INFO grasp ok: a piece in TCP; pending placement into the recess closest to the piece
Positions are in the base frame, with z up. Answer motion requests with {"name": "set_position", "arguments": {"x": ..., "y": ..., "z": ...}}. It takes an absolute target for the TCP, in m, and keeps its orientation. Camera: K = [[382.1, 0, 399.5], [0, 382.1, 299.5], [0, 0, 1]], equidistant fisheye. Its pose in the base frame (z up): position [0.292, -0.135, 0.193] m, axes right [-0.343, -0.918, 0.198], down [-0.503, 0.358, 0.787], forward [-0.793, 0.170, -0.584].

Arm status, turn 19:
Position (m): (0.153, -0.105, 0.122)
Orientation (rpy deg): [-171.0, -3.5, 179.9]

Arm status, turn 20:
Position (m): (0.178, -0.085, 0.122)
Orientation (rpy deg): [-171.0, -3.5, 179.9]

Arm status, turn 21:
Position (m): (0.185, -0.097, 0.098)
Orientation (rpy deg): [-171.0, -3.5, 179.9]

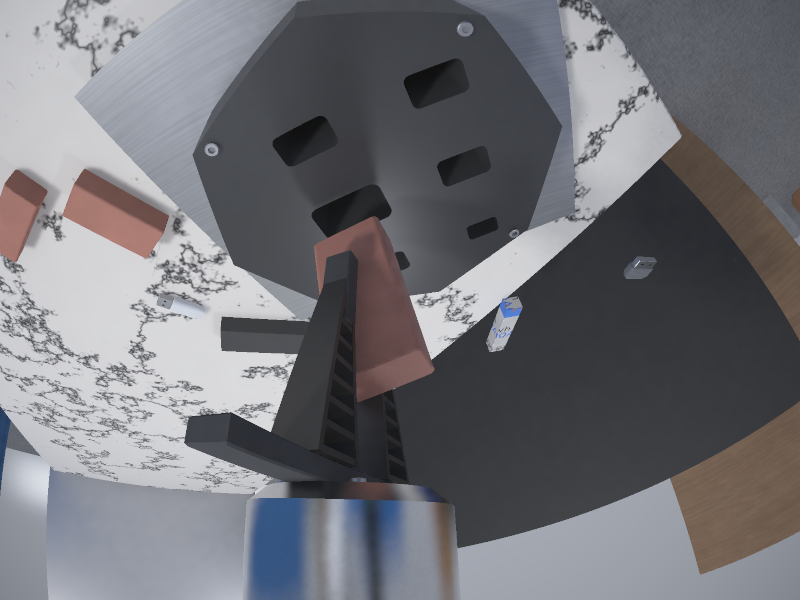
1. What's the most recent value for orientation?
[-171.0, -3.5, 179.9]
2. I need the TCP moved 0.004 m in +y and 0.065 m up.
{"name": "set_position", "arguments": {"x": 0.185, "y": -0.093, "z": 0.163}}
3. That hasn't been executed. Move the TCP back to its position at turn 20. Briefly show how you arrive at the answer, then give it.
Now at (0.185, -0.097, 0.098)
Move by (-0.007, 0.012, 0.024)
x: 0.185 - 0.007 = 0.178
y: -0.097 + 0.012 = -0.085
z: 0.098 + 0.024 = 0.122
=> {"name": "set_position", "arguments": {"x": 0.178, "y": -0.085, "z": 0.122}}
